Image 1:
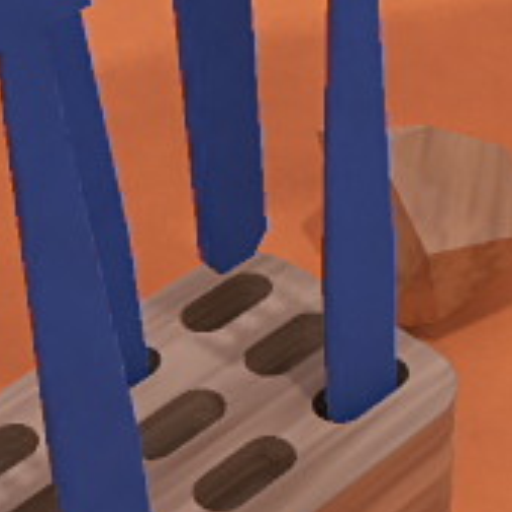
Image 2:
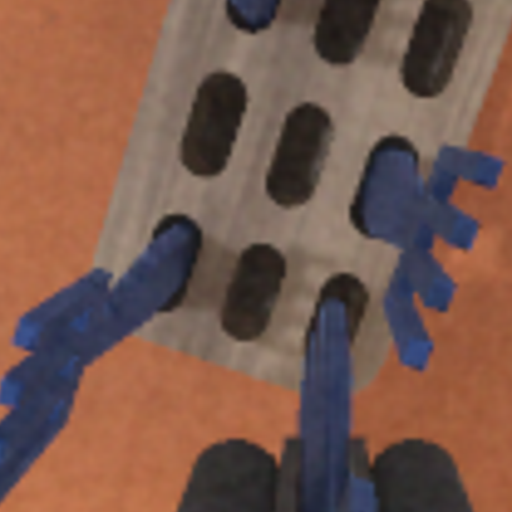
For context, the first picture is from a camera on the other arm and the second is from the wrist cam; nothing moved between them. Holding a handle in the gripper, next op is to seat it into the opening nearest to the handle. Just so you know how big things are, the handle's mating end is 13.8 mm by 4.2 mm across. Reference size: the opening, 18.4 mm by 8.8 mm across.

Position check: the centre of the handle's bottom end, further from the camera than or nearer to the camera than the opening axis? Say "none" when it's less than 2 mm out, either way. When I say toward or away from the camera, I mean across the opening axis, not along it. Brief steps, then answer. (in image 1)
Leading end at (234, 261), opening at (226, 301)
Gap along the axis ≈ 8.9 mm
Pushed straight in, it lands at (238, 302)
Its miss has a component of 1.6 px nearer to the camera
Scale that way ≈ 3.78 px/mm
Offset = 1.6 / 3.78 = 0.4 mm
So: none
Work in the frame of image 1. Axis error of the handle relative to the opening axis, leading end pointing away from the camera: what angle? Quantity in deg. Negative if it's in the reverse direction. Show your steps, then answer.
Leading end at (234, 261)
30 mm back along its center line: (221, 107)
If it were straight, that would be at (220, 107)
The difference has a component of 0.6 px further from the camera
At about 3.58 px/mm, that's 0.6 / 3.58 = 0.2 mm
Its back end leans asin(0.2 / 30) = 0° that way
So: 0
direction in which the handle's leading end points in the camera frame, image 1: [0.06, 0.74, 0.67]
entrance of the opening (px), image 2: (335, 322)
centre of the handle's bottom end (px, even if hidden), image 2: (324, 333)
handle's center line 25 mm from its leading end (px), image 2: (324, 360)
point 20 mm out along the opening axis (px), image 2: (336, 340)
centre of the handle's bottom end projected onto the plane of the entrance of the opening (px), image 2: (324, 325)
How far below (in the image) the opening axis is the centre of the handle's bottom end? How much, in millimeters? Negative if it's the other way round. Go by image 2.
0.7
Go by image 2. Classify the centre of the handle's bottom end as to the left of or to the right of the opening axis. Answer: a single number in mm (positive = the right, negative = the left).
-1.9
